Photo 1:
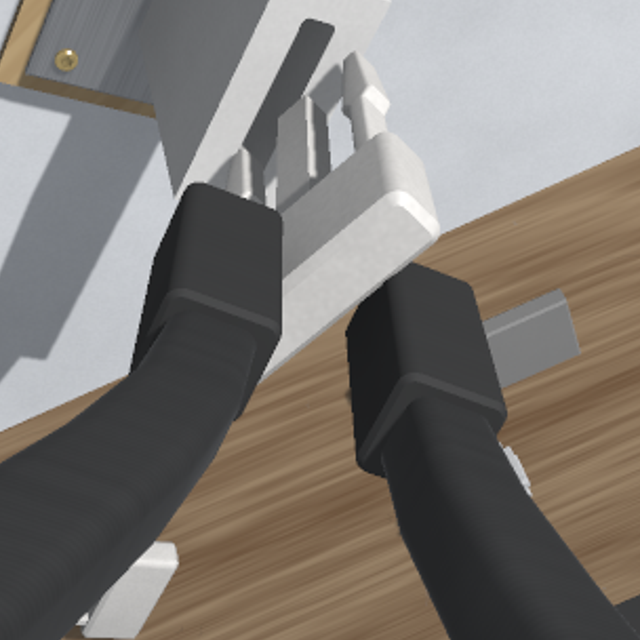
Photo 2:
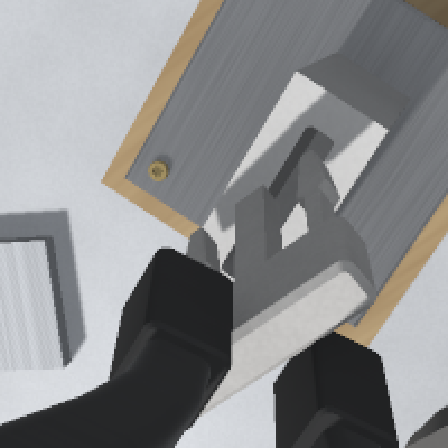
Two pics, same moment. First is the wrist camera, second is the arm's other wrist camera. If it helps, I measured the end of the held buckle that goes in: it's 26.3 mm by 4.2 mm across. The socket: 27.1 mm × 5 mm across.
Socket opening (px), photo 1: [280, 103]
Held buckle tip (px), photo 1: [302, 114]
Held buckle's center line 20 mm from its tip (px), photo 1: [304, 185]
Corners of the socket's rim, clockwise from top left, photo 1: [305, 16], [337, 26], [257, 182], [225, 176]
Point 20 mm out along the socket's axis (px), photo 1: [316, 193]
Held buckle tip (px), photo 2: [257, 203]
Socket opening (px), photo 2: [276, 206]
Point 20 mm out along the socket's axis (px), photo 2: [249, 234]
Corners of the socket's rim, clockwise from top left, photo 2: [308, 123], [336, 141], [245, 285], [219, 268]
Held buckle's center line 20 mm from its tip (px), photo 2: [258, 259]
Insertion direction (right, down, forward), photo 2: [0.21, -0.29, 0.93]
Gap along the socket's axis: 2.5 mm
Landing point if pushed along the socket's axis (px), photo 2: [260, 200]
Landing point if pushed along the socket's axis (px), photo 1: [298, 104]
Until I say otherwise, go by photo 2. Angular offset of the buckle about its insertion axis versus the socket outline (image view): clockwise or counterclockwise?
clockwise
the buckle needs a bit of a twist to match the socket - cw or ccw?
ccw
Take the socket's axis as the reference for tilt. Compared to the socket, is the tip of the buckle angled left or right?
Left.
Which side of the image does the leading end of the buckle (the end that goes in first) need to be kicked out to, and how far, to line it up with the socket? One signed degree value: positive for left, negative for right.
-12°
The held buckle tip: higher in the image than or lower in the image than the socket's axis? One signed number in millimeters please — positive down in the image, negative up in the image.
-1.0
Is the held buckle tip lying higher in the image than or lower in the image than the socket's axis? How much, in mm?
1.0 mm higher
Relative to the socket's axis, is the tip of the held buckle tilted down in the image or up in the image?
Up
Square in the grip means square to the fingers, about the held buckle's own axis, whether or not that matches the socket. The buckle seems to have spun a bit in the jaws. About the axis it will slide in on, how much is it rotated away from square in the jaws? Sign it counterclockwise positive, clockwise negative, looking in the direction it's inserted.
-23°
